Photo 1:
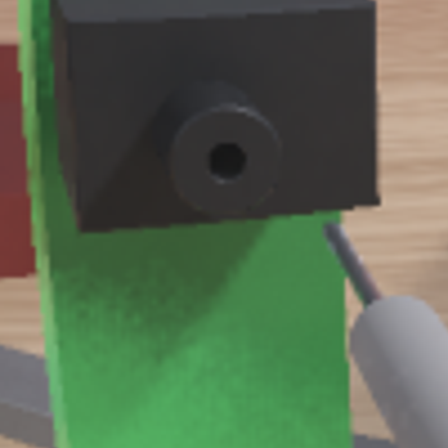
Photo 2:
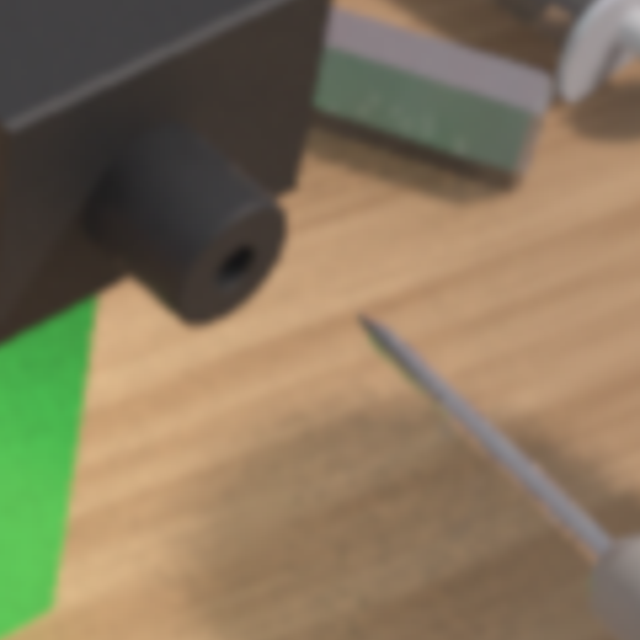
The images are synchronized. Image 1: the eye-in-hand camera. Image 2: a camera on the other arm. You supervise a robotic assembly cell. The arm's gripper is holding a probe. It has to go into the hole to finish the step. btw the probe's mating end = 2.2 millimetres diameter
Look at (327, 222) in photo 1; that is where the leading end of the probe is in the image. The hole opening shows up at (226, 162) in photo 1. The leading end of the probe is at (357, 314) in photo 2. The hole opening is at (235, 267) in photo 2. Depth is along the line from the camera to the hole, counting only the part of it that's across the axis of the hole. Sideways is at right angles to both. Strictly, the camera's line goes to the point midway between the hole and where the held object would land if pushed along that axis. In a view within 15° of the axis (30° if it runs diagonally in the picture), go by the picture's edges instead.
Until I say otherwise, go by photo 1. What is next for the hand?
Tilt the probe's tail end 5.8° right and 3.0° down in the image, pivoting on its leading end. Shift the probe 9.5 mm left and 5.8 mm up in the image. Then push it straight in.
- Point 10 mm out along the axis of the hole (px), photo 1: (246, 191)
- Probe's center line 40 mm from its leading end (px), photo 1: (411, 363)
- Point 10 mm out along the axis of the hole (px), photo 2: (317, 339)
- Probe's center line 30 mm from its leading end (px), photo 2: (590, 539)
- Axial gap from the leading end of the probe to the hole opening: 6.4 mm
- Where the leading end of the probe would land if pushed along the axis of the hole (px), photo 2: (307, 270)
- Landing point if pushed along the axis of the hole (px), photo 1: (312, 203)
